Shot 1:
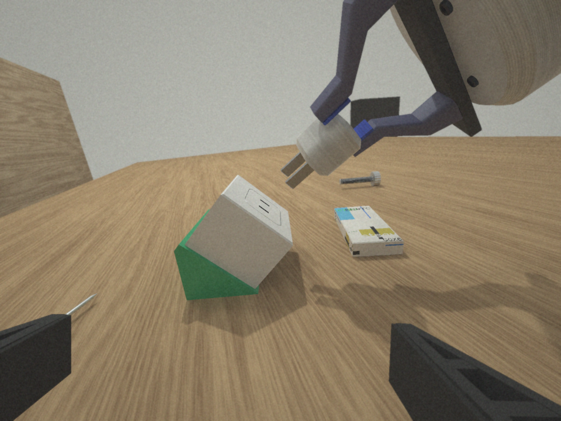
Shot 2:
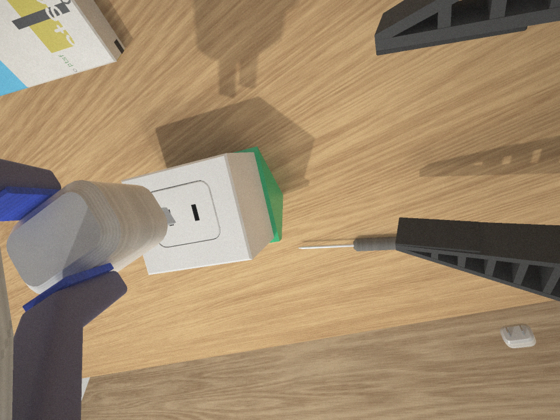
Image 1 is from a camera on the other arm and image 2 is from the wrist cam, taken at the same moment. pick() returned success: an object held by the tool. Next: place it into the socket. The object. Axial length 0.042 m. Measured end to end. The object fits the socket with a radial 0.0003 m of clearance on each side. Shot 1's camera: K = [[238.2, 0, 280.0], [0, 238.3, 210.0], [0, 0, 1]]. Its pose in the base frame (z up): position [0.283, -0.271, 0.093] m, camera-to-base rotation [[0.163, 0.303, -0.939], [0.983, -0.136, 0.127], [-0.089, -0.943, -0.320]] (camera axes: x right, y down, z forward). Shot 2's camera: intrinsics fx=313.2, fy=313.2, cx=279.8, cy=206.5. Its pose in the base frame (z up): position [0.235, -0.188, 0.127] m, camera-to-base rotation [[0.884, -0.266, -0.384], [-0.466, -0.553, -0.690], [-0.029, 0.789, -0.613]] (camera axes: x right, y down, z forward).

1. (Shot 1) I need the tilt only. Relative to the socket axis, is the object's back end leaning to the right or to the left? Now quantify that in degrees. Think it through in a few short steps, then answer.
Tip at (286, 179)
30 mm back along its center line: (327, 141)
If it were straight, that would be at (320, 135)
The difference has a component of 8.9 px to the right
At about 1.89 px/mm, that's 8.9 / 1.89 = 4.7 mm
Its back end leans asin(4.7 / 30) = 9° that way, so its tip points to the left
So: Right, 9°
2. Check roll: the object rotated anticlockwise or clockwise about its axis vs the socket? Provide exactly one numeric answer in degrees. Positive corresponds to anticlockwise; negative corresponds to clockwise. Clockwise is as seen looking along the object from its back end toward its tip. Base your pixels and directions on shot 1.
22
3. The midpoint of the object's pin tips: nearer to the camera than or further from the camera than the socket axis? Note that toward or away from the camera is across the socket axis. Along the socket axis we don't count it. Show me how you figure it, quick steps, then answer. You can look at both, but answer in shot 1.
Shot 1: tip at (286, 179), socket at (264, 205)
Shot 2: tip at (156, 225), socket at (182, 215)
Let g be the gap along the axis, d the offset away from shot 1's camera, and s the offset to the right in shot 1
s ≈ 0.5 mm
In shot 1 it looks 19.4 mm out along the axis: 0.96 g + 0.27 d = 19.4
In shot 2 it looks 9.5 mm out along the axis: 0.56 g + 0.8 d - 0.23 s = 9.5
Solving: g = 21.0 mm, d = -2.6 mm
So: Nearer
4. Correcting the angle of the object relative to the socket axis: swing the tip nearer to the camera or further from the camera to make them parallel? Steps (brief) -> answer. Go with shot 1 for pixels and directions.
If it were straight, the object would be seen about 83° from end-on
It's seen about 77° from end-on
Its back end leans 83 - 77 = 6° nearer to the camera, so its tip points further from the camera
So: Nearer
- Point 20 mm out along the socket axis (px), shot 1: (285, 179)
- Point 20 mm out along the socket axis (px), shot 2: (152, 226)
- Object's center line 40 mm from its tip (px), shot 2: (61, 238)
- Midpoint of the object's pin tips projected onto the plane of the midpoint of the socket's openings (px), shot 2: (187, 214)
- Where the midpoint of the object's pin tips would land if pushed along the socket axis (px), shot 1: (264, 207)
